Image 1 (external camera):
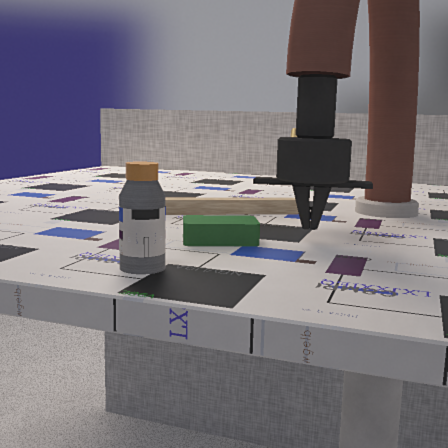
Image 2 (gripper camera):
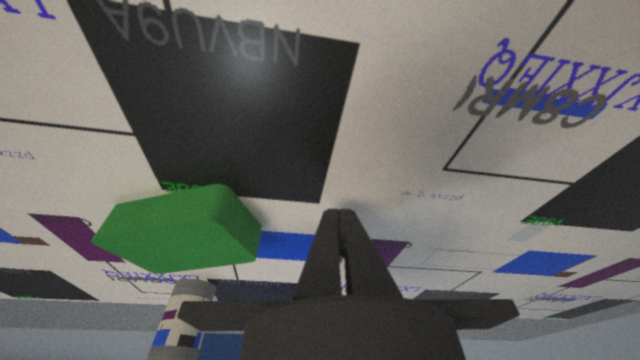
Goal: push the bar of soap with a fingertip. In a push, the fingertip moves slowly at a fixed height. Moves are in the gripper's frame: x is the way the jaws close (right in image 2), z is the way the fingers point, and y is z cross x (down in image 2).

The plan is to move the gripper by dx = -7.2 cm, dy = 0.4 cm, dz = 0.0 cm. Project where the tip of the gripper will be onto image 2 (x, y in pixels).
[211, 218]

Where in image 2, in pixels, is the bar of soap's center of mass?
[186, 233]

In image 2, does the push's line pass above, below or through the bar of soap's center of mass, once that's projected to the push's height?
Above it

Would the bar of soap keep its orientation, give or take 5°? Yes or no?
No

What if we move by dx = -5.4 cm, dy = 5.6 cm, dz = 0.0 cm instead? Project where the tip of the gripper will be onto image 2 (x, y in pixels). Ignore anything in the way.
[260, 257]

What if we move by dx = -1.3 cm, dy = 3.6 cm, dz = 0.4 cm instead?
[316, 238]
